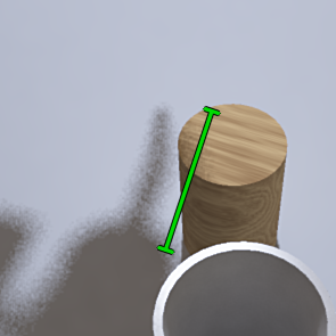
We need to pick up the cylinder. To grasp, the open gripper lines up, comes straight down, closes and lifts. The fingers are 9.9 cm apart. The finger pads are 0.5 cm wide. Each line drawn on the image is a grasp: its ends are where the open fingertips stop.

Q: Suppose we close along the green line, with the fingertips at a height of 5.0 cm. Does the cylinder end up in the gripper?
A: No.
